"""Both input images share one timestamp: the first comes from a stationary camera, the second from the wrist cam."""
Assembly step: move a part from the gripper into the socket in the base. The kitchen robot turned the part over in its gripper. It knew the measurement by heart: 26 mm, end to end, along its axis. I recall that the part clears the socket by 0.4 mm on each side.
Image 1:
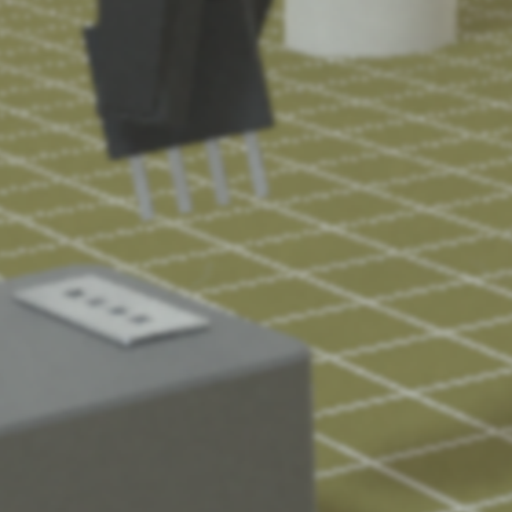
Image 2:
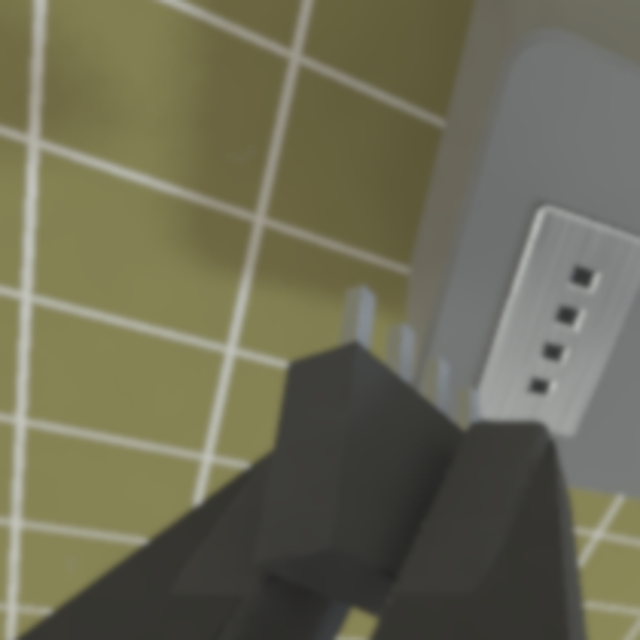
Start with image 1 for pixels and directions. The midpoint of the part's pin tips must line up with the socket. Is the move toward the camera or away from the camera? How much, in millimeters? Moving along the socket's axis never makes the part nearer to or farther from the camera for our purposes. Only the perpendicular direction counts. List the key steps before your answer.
Image 1: tip at (205, 207), socket at (108, 306)
Image 2: tip at (419, 347), socket at (560, 336)
Let g be the gap along the axis, d the offset away from image 1's camera, and s the offset to the right in image 1
s ≈ 13.1 mm
In image 1 it looks 12.1 mm out along the axis: 0.96 g + 0.29 d - 0.01 s = 12.1
In image 2 it looks -12.7 mm across the axis (right is positive): -0.85 d - 0.53 s = -12.7
Solving: g = 10.7 mm, d = 6.8 mm
Final answer: Toward, 6.8 mm
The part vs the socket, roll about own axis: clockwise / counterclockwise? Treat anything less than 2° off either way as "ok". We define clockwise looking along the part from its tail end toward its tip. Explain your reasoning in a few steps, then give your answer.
Across its tip, its midline runs from (143, 220) to (269, 195)
Matched to the socket, that would run from (171, 213) to (241, 202)
So it's rolled about 47° counterclockwise
Final answer: Counterclockwise
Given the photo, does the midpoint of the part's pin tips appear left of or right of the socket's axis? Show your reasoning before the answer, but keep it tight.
Tip at (205, 207), socket at (108, 306)
Gap along the axis ≈ 10.6 mm
Pushed straight in, it lands at (208, 286)
Its miss has a component of 101.4 px right
Scale that way ≈ 7.76 px/mm
Offset = 101.4 / 7.76 = 13.1 mm
Final answer: Right
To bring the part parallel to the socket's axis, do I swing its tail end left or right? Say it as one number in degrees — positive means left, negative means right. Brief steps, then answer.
Tip at (205, 207)
10 mm back along its center line: (190, 132)
If it were straight, that would be at (202, 132)
The difference has a component of 12.6 px left
At about 7.78 px/mm, that's 12.6 / 7.78 = 1.6 mm
Its tail end leans asin(1.6 / 10) = 9° that way, so its tip points right
Final answer: -9
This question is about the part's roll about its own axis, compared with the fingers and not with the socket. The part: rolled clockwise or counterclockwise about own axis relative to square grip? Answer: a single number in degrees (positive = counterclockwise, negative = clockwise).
15
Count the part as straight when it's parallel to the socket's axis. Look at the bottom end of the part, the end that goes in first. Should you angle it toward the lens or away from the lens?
away
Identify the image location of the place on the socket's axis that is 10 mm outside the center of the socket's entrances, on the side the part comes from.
(104, 230)
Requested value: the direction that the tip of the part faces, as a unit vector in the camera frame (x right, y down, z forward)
[0.21, 0.98, 0.01]
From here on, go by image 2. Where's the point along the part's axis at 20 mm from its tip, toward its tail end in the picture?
(405, 536)
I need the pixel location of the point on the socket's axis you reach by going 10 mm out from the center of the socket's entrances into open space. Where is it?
(569, 391)
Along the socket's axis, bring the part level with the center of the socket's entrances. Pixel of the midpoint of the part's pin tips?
(422, 286)
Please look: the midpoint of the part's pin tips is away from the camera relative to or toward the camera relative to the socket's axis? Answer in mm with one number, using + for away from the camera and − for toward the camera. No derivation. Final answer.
-5.8
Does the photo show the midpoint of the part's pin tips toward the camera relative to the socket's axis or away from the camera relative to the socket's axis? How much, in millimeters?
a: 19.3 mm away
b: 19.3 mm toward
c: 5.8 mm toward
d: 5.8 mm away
c
